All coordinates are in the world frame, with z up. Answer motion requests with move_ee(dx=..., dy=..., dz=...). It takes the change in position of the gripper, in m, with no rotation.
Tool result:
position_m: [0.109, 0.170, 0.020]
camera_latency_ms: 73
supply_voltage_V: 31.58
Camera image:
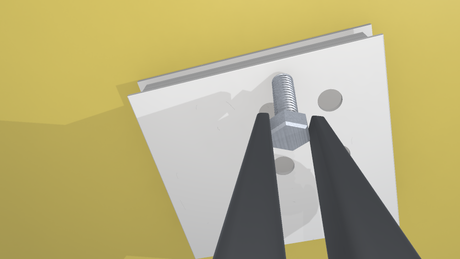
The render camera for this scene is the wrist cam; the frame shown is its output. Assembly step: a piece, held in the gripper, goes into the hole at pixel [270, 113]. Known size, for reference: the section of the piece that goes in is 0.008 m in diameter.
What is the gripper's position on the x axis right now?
0.109
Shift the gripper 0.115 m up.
move_ee(dx=0.000, dy=0.000, dz=0.115)
